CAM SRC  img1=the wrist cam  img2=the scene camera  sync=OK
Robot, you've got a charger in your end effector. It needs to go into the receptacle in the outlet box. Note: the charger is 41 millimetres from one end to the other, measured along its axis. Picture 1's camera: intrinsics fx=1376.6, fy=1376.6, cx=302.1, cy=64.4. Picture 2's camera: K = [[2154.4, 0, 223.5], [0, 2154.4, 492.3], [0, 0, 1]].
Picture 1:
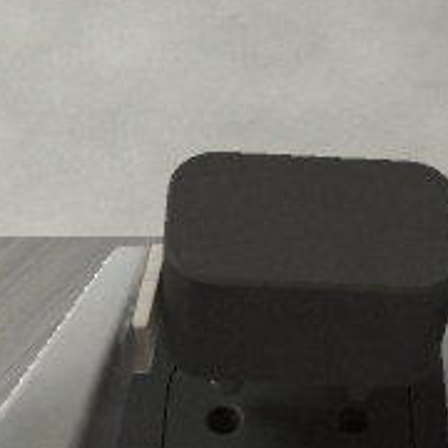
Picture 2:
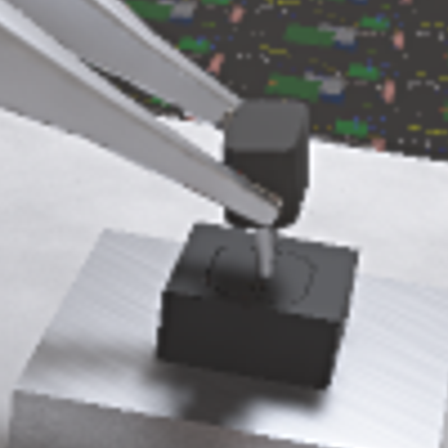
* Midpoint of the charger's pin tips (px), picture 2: (269, 259)
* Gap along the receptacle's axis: 5 mm
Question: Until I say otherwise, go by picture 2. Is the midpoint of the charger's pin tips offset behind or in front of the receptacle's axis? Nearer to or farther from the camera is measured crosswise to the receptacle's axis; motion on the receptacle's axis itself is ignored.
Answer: In front
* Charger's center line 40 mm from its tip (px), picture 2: (265, 129)
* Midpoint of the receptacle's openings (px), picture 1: (288, 418)
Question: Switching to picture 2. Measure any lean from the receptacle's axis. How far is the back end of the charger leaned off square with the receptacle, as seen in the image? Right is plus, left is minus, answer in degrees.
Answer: -9°
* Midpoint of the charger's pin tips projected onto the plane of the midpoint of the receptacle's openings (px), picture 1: (293, 408)
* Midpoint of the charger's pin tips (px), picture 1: (292, 387)
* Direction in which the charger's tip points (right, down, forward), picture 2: [0.03, 0.85, 0.53]
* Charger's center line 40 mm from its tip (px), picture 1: (314, 223)
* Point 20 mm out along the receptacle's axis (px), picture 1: (287, 328)
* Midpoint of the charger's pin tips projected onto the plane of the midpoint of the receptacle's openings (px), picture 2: (266, 275)
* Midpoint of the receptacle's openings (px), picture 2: (260, 273)
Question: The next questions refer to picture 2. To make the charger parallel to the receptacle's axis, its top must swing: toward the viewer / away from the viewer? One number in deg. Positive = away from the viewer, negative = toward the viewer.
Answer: 3
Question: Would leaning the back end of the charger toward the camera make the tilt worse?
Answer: Yes
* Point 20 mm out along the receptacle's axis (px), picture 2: (269, 208)
